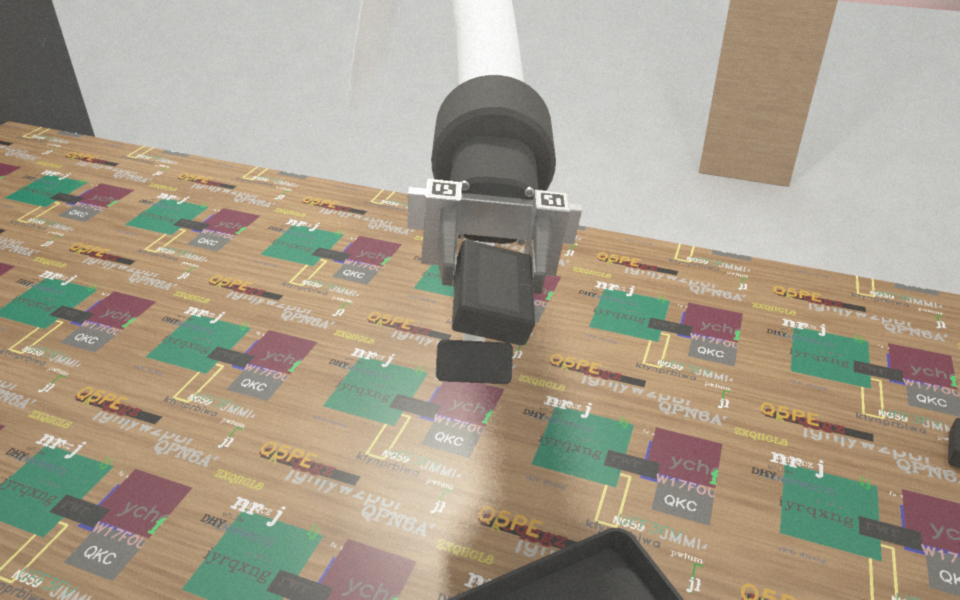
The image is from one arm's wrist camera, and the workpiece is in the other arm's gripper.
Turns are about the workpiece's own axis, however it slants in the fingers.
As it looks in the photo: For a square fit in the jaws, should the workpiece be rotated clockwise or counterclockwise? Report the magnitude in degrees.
Counterclockwise, 10°

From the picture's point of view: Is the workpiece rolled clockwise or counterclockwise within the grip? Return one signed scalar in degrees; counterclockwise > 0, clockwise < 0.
-10

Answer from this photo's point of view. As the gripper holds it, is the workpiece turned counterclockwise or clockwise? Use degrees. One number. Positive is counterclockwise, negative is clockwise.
-10

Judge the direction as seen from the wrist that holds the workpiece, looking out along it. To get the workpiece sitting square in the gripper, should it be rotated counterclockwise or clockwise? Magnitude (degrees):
Clockwise, 10°
